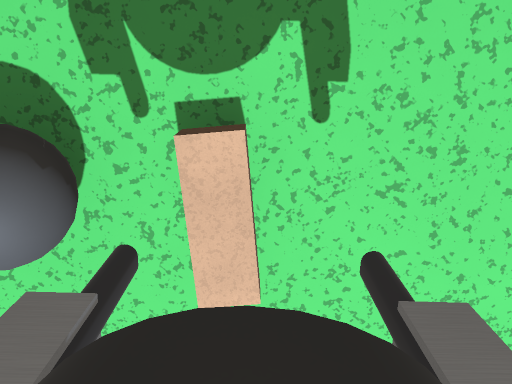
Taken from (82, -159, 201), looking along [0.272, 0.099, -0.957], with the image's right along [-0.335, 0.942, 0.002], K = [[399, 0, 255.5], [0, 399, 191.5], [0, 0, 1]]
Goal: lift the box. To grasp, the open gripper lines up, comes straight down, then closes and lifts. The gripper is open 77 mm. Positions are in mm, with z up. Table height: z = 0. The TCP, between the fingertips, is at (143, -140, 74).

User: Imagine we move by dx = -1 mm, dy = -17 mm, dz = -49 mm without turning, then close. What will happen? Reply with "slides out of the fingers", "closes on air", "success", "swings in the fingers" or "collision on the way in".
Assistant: closes on air

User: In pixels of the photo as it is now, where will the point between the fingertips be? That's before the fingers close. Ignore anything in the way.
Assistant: (215, 200)

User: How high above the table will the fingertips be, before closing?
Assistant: 26 mm

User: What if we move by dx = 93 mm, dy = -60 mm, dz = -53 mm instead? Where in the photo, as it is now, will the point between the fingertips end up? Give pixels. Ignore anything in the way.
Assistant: (84, 332)

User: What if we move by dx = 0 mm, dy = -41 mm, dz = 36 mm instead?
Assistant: (95, 277)

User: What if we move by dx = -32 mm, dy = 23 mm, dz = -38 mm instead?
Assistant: (326, 172)

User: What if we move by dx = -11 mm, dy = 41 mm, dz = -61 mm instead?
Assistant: (336, 211)

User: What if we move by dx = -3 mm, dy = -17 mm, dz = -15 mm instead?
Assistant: (210, 222)

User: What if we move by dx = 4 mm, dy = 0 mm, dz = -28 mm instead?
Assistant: (247, 238)
